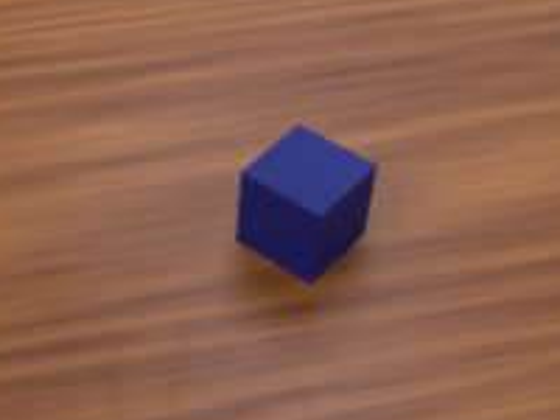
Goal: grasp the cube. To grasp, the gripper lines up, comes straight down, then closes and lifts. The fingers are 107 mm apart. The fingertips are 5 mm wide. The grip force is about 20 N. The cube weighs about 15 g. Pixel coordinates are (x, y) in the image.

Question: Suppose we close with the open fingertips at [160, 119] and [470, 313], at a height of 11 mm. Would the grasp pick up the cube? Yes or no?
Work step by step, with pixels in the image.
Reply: Way in: clear.
The fingers overlap it by 15 mm from their tips.
Width at the pads: 25 mm
Once gripped, the pads press on it head-on.
Weight: about 15 g
Center of mass: [304, 203], 0 mm horizontally from the middle of where it's gripped
The pads can hold that.
Answer: Yes
